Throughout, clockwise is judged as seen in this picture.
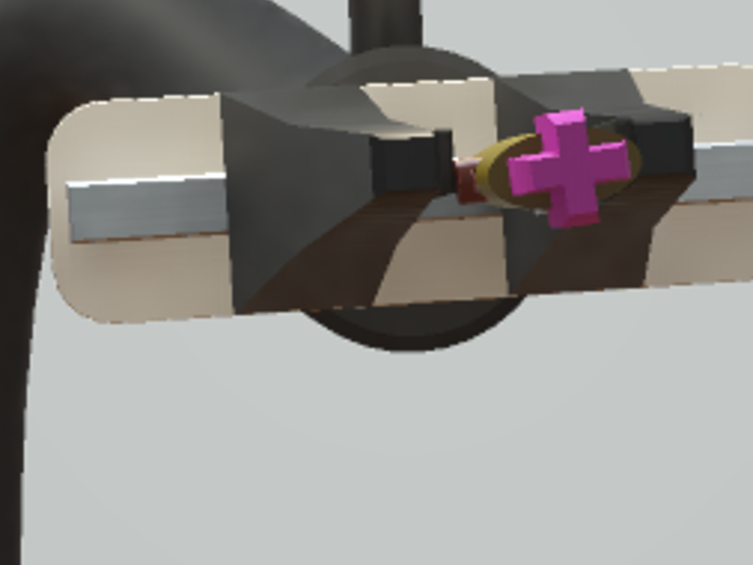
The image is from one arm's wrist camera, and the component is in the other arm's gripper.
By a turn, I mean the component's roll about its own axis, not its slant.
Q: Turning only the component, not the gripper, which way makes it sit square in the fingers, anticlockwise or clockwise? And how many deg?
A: Clockwise, 4.8°
